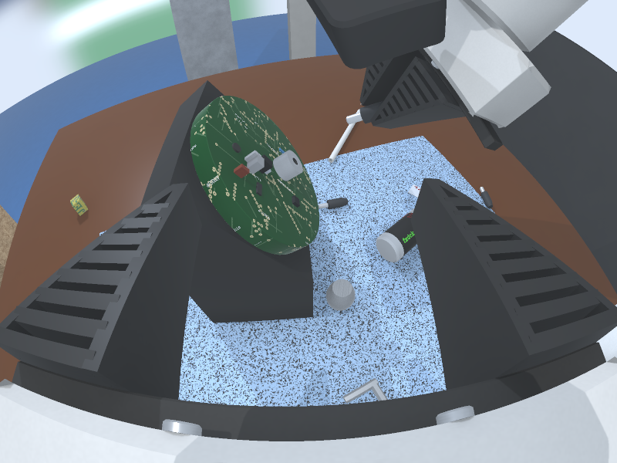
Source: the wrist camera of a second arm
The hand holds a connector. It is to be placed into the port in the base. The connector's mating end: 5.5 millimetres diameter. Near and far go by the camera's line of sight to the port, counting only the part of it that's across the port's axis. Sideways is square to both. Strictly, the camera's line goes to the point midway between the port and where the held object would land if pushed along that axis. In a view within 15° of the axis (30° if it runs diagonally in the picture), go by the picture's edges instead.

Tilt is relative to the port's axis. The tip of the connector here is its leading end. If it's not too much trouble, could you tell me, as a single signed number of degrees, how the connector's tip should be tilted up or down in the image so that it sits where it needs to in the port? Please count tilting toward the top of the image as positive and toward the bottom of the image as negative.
-12°
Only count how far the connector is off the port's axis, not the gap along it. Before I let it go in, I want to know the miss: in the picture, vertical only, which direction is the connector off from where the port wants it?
Up
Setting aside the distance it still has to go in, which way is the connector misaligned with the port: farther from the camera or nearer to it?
Farther
